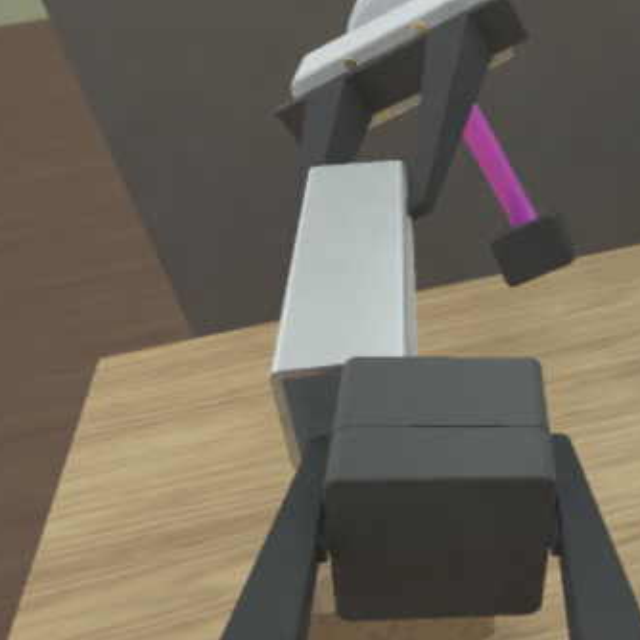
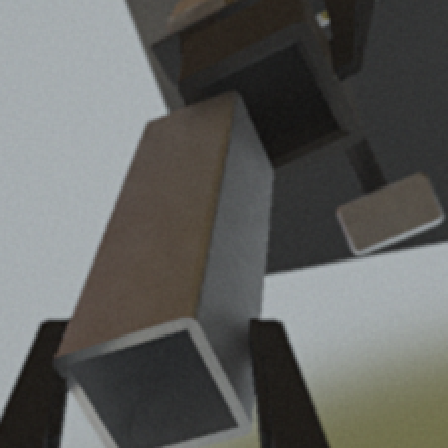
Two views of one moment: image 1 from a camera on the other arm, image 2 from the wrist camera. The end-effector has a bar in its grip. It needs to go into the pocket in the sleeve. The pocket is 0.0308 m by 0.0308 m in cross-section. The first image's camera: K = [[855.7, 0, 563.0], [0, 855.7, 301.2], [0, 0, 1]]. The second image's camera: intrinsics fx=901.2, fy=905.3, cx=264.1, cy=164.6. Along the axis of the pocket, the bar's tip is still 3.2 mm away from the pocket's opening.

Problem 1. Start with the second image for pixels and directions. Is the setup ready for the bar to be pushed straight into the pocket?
No. Tilt the bar's rear end 4° right, pivoting on its tip. Roll it 5° counterclockwise, as seen from its rear end. Shift the bar 18.2 mm right and 10.8 mm closer to the camera. Then slide it straight in.
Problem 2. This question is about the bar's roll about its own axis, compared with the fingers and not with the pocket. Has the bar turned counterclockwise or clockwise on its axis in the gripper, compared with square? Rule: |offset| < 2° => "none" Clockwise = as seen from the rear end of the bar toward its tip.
counterclockwise
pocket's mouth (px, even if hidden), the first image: x=443, y=429
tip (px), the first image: x=349, y=416
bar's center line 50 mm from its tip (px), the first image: x=356, y=297
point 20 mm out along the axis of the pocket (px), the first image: x=444, y=372
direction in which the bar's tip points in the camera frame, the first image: [0.16, 0.55, -0.82]
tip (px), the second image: x=210, y=149
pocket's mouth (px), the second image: x=272, y=112
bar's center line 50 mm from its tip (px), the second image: x=189, y=241
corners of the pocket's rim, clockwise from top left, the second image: x=200, y=92, x=295, y=44, x=341, y=131, x=250, y=174
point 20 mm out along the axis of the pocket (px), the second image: x=274, y=143
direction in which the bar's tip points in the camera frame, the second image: [0.05, -0.46, 0.89]
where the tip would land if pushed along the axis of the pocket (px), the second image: x=210, y=144
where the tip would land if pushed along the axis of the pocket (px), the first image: x=347, y=426
